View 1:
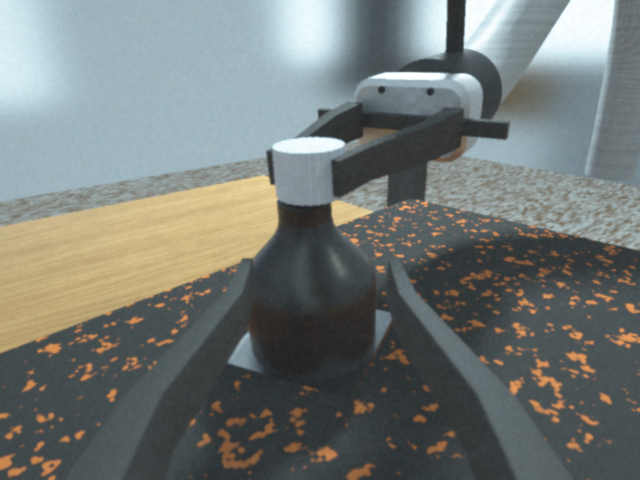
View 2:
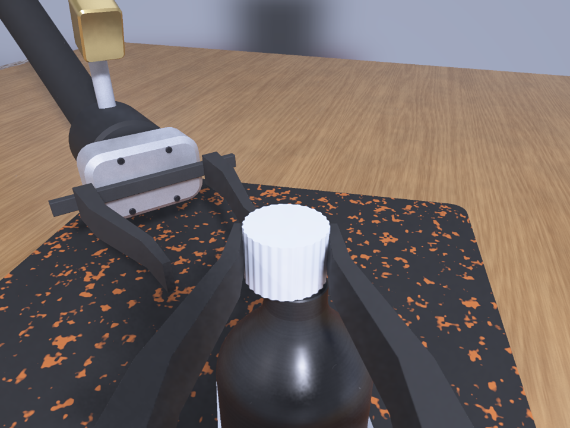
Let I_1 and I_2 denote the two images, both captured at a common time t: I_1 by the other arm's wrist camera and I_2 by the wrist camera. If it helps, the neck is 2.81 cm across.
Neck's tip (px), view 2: (295, 280)
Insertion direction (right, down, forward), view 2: [0.00, 0.89, 0.46]
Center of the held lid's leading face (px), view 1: (310, 193)
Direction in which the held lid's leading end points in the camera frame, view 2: [-0.01, 0.87, 0.49]
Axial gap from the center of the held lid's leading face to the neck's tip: 3.4 mm
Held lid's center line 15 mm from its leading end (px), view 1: (309, 164)
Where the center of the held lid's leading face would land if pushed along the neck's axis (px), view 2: (285, 280)
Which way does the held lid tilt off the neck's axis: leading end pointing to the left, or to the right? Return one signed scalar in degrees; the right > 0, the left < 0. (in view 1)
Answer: -1
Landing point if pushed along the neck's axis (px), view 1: (311, 200)
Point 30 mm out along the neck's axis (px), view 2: (296, 218)
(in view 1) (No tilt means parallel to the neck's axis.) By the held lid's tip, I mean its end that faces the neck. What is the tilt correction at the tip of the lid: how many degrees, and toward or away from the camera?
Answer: 2° away from the camera
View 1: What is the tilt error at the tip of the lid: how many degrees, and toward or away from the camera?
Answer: 2° toward the camera
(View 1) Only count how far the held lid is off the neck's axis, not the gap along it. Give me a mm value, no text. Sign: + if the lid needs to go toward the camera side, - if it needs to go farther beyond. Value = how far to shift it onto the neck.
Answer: -2.6
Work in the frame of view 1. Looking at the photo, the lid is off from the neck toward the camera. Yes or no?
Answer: Yes
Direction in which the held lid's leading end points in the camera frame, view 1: [0.04, 0.91, 0.42]
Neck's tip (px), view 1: (303, 198)
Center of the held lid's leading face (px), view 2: (285, 274)
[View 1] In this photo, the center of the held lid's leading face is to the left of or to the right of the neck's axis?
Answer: Right
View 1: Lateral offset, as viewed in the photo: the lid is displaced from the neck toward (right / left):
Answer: Right
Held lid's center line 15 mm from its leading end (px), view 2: (285, 244)
